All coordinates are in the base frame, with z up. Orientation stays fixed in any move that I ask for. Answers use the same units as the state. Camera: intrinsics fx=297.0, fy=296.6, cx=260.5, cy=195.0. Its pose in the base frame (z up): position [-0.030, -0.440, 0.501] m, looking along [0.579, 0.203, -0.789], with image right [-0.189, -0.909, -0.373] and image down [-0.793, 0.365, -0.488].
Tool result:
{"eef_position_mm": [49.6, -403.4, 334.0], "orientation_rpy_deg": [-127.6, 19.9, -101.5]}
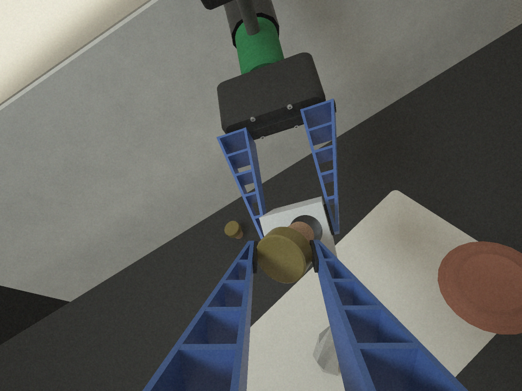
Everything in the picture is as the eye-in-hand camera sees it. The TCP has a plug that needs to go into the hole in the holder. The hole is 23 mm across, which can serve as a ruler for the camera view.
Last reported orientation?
[-127.6, 19.9, -101.5]
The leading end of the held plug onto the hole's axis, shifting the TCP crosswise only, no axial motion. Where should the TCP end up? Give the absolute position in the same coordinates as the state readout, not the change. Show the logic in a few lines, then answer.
Now at [49.6, -403.4, 334.0]
Move by [-0.3, -2.6, -0.2]
x: 49.6 - 0.3 = 49.3
y: -403.4 - 2.6 = -406.0
z: 334.0 - 0.2 = 333.8
=> [49.3, -406.0, 333.8]
